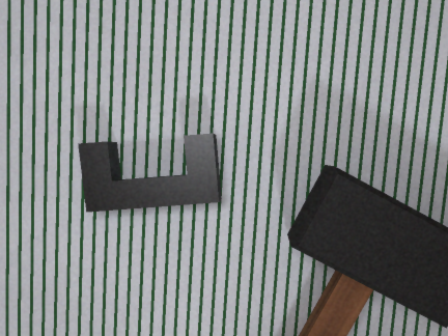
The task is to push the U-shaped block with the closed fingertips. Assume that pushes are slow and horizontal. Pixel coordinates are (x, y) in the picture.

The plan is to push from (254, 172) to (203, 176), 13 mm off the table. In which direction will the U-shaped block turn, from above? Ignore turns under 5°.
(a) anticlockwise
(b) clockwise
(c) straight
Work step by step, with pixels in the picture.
In the picture, it goes mostly left.
The center of mass is at (153, 179).
The push's line passes through the center of mass.
Pushing left, through the center of mass, slides it with almost no turn.
Answer: c
